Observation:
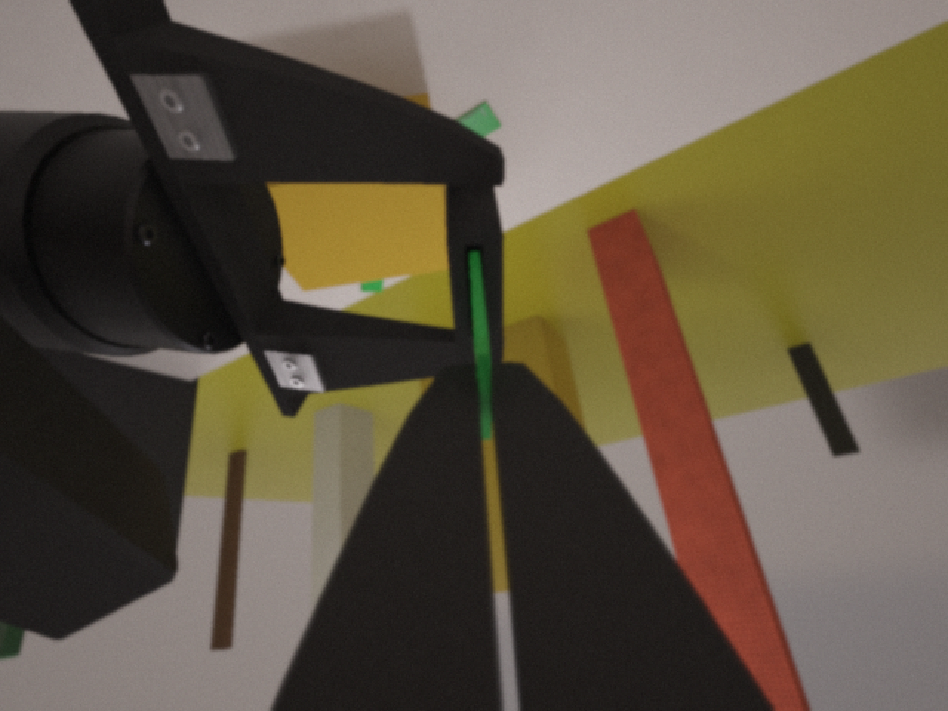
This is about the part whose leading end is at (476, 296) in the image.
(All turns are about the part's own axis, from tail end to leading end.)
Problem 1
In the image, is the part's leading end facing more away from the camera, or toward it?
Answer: away
